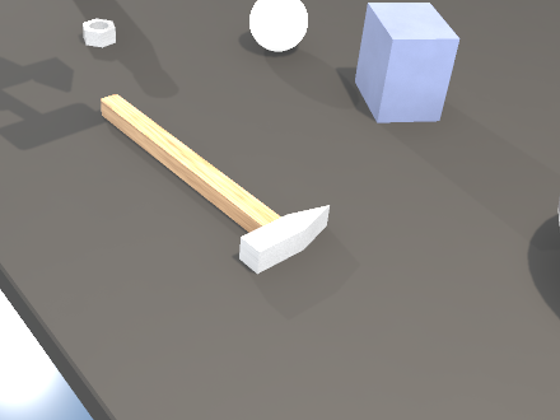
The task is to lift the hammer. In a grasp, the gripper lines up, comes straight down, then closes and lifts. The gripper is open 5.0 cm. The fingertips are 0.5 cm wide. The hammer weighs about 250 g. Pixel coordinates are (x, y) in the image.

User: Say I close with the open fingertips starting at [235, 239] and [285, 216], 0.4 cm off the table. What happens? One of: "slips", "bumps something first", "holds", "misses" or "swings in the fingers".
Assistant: holds
